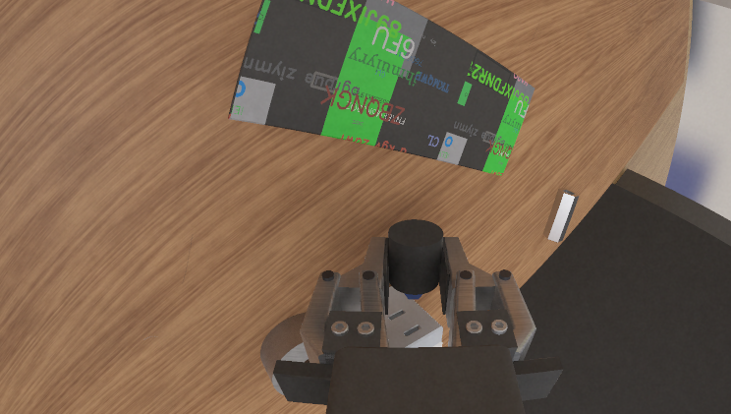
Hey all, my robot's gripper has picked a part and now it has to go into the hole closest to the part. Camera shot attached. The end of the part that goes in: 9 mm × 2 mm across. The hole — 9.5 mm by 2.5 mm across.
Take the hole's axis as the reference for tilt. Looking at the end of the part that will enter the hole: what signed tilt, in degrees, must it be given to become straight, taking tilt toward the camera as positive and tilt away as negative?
-3°
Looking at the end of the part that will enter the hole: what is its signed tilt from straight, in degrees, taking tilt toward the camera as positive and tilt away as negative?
3°
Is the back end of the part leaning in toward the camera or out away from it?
away
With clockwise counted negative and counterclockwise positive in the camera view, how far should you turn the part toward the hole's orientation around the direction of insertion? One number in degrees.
+37°
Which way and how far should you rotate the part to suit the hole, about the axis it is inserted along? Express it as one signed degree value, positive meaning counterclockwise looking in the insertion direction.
+37°
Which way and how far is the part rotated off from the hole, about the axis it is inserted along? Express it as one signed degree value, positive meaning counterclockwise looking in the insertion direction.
-37°
